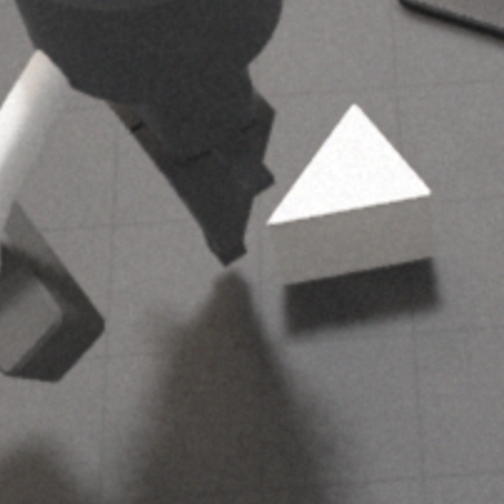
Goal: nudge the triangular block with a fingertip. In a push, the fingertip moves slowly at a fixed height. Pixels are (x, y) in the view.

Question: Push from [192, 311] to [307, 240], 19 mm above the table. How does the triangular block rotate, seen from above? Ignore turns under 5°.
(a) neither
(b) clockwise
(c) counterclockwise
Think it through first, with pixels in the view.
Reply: In the view, it goes mostly right.
The center of mass is at [355, 205]. Projected to the push's height, it's at [356, 210].
The push's line passes through the center of mass.
Pushing right, through the center of mass, slides it with almost no turn.
Answer: a
